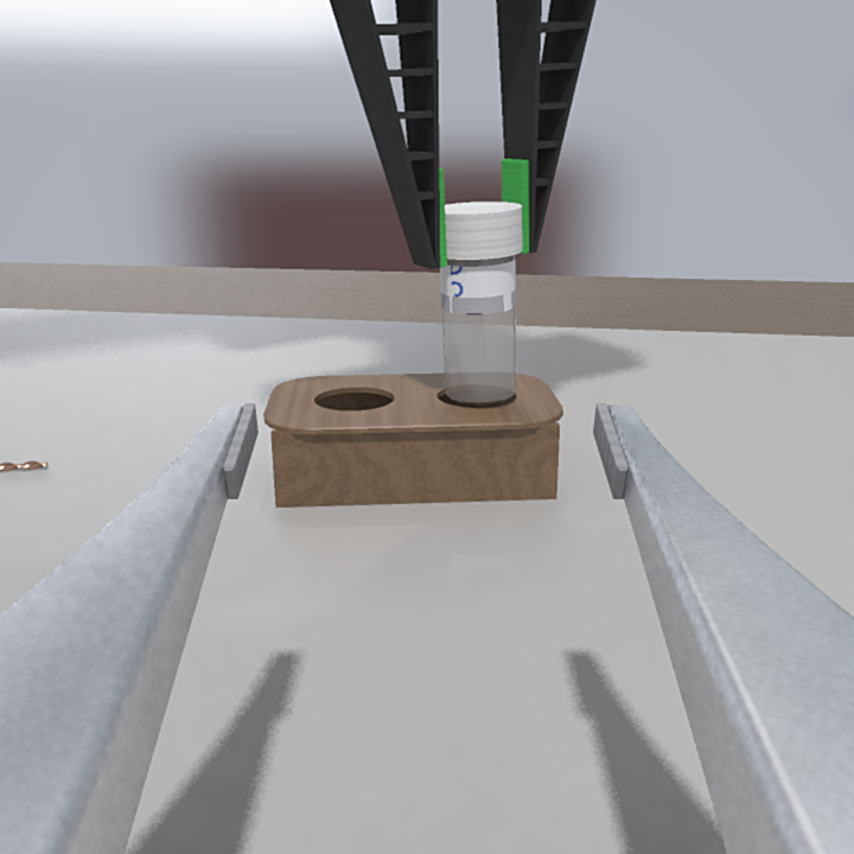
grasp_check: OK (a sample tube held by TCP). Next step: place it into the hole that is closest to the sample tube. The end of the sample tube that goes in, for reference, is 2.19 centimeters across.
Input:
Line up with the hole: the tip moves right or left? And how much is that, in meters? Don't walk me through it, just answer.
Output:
0.0013 m left
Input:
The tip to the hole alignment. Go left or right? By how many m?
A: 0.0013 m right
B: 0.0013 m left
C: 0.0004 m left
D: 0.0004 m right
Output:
B
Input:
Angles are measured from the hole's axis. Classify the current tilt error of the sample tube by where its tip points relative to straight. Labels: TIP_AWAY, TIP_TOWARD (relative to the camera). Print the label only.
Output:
TIP_AWAY
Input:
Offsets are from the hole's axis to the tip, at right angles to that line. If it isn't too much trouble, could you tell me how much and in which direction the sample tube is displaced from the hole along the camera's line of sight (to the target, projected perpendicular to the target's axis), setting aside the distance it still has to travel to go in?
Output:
4.0 mm toward the camera
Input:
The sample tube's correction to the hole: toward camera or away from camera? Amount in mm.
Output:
Away from camera, 4.0 mm.
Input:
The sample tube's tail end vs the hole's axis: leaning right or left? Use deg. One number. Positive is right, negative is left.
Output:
-2
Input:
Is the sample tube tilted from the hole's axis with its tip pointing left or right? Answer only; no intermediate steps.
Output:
right
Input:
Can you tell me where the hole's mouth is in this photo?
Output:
[476, 395]
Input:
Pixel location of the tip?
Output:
[480, 393]
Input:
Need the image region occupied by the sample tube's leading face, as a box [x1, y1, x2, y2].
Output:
[449, 383, 512, 404]
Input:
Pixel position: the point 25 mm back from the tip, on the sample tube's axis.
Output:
[478, 314]
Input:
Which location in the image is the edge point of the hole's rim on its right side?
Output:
[516, 396]
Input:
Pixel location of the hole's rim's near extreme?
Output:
[476, 407]
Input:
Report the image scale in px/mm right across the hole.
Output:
3.2
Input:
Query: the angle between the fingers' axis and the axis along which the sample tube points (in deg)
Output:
0
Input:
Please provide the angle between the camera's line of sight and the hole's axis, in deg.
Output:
73
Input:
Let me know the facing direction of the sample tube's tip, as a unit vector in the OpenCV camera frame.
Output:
[0.05, 0.94, 0.35]
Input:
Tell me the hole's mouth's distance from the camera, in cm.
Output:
27.6 cm
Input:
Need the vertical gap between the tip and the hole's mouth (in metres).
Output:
0.0019
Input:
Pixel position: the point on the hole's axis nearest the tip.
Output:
[476, 389]
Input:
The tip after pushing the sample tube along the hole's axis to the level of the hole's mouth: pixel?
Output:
[480, 399]
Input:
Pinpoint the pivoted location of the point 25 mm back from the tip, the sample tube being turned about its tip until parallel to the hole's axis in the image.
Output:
[482, 313]
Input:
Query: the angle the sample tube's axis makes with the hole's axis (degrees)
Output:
3
